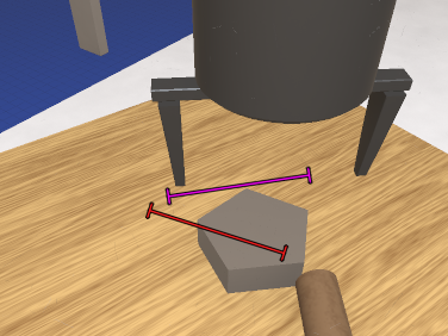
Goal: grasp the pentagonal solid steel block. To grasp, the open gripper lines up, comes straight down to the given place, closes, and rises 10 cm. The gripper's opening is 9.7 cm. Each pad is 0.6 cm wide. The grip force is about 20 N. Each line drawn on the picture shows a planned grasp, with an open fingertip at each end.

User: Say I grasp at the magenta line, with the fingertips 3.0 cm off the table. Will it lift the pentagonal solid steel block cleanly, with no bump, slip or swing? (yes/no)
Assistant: no
